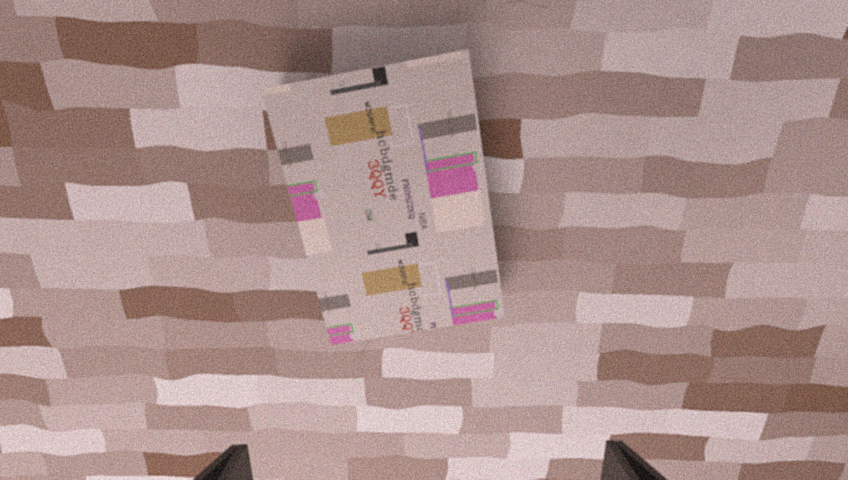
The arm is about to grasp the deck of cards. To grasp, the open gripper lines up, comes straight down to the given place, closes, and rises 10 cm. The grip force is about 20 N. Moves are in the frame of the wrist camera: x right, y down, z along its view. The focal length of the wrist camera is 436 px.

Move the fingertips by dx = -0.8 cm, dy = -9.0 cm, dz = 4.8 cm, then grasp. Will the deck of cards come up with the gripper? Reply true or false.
false

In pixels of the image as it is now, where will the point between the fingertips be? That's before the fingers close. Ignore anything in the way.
(402, 115)

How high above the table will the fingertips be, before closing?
0.6 cm

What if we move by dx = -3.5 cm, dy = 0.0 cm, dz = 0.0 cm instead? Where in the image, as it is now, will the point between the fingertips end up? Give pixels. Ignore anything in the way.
(264, 473)

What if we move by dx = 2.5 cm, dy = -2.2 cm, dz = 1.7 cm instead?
(524, 350)

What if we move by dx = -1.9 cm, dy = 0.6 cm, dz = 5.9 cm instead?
(371, 398)

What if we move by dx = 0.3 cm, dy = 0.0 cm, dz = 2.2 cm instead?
(438, 427)

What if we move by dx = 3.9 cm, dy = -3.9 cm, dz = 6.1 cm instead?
(535, 271)

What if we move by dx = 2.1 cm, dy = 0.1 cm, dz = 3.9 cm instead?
(496, 409)

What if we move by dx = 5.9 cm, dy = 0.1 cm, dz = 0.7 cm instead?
(681, 461)
